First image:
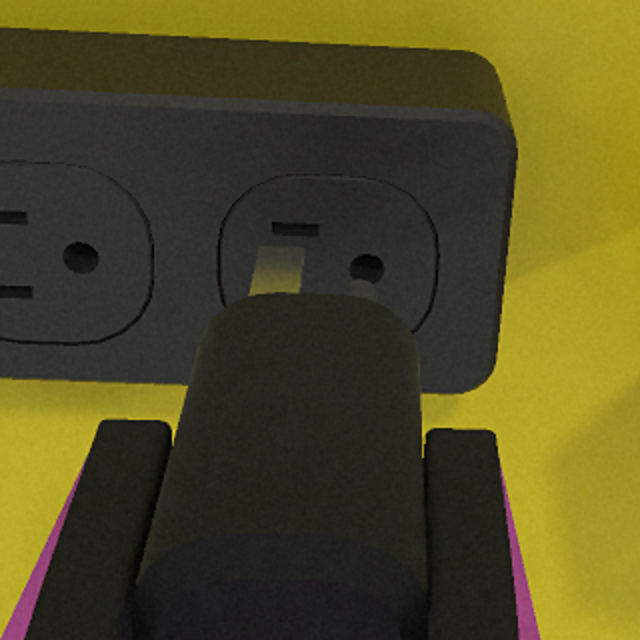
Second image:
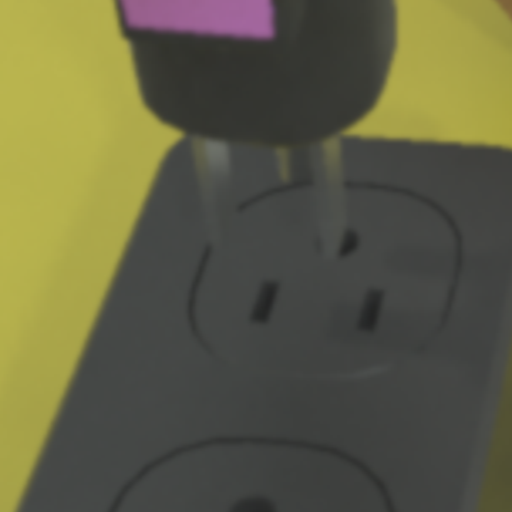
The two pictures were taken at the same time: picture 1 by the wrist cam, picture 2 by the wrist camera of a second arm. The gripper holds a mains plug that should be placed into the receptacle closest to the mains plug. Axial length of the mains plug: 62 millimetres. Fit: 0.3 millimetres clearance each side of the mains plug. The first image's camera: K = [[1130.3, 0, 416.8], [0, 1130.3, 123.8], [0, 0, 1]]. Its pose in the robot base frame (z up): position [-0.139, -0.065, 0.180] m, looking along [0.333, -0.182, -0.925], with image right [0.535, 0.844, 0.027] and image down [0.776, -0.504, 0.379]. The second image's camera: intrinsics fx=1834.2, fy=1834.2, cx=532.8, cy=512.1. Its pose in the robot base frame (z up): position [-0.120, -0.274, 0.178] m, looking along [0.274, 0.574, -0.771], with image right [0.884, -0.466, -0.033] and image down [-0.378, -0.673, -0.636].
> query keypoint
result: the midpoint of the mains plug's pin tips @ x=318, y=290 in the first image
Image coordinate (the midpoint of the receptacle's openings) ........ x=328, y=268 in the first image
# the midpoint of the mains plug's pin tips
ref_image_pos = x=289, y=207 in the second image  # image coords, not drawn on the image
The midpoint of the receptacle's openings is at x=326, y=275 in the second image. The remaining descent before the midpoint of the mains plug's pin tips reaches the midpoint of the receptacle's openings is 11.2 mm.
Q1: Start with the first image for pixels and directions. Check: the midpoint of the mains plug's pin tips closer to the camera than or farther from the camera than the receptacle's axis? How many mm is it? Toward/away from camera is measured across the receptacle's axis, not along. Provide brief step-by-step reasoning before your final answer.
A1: The first image: tip at x=318, y=290, receptacle at x=328, y=268
The second image: tip at x=289, y=207, receptacle at x=326, y=275
Let g be the gap along the axis, d the offset away from the first image's camera, and s the offset to the right in the first image
s ≈ -1.2 mm
In the first image it looks 3.2 mm out along the axis: 0.49 g + 0.87 d + 0.01 s = 3.2
In the second image it looks 8.2 mm out along the axis: 0.74 g - 0.25 d + 0.63 s = 8.2
Solving: g = 11.2 mm, d = -2.6 mm
=> 2.6 mm closer
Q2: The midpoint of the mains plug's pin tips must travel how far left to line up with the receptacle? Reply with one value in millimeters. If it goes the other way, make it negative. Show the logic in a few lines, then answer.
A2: Tip at x=318, y=290, receptacle at x=328, y=268
Gap along the axis ≈ 11.2 mm
Pushed straight in, it lands at x=322, y=251
Its miss has a component of 7.6 px left
Scale that way ≈ 6.62 px/mm
Offset = 7.6 / 6.62 = 1.1 mm
=> -1.1
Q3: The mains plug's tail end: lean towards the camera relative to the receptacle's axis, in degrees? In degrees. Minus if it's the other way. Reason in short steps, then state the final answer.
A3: If it were straight, the mains plug would be seen about 31° from end-on
It's seen about 33° from end-on
Its tail end leans 33 - 31 = 2° farther from the camera, so its tip points closer to the camera
=> -2
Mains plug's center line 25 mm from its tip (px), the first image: x=306, y=402
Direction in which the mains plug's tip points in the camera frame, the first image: [-0.02, -0.41, 0.91]
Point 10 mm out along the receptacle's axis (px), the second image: x=316, y=211
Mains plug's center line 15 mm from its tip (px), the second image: x=275, y=101
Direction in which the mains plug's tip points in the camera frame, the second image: [0.00, 0.63, 0.78]
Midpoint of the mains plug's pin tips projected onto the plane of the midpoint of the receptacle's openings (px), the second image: x=302, y=279
